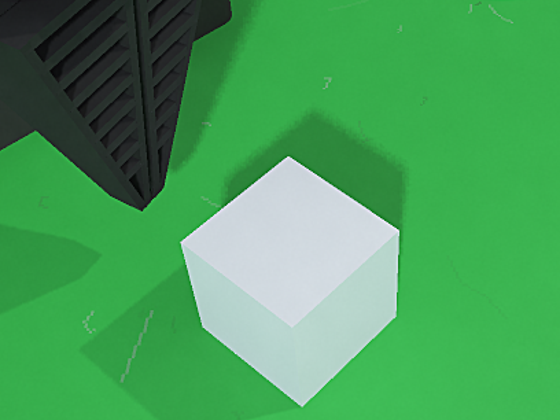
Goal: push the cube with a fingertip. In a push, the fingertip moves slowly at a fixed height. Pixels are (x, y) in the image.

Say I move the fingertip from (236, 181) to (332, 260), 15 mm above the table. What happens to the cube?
It slides, and turns clockwise by about 25° (seen from above).
